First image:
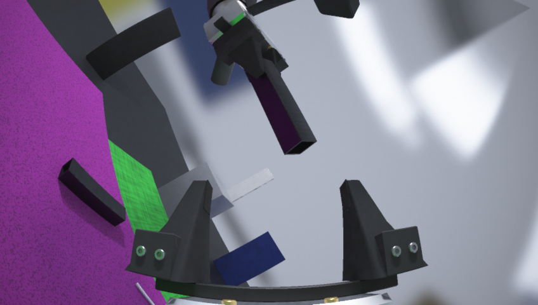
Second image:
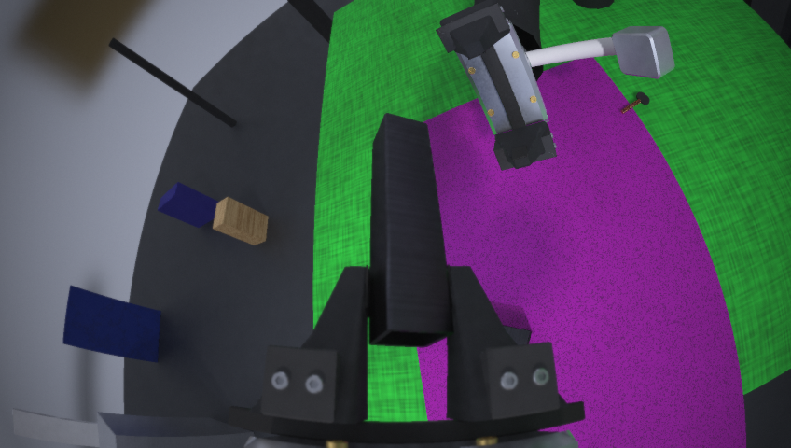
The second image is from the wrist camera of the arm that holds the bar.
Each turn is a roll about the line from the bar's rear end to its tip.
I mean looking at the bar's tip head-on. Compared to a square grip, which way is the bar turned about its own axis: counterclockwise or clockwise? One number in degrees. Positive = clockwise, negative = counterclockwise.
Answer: -19.4
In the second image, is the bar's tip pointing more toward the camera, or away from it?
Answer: away
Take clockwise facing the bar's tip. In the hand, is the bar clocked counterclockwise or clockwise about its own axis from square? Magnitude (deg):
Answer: counterclockwise, 19.4 deg
